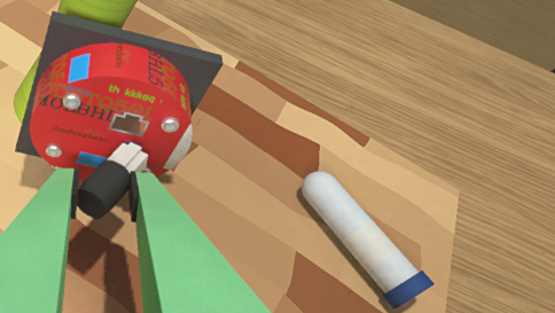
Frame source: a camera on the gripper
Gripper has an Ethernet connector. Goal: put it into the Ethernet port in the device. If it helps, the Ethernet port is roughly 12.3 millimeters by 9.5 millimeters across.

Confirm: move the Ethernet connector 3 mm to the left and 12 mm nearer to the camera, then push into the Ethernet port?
No. Swing the Ethernet connector's tail end 28 degrees to the right and 12 degrees further from the camera, pivoting on its tip. Roll it 14 degrees clockwise, as seen from its tail end. Then make that move, and slide it straight in.
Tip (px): [134, 154]
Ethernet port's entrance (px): [128, 125]
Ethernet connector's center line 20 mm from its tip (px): [109, 182]
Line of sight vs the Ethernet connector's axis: 46 degrees
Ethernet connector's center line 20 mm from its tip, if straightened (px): [134, 194]
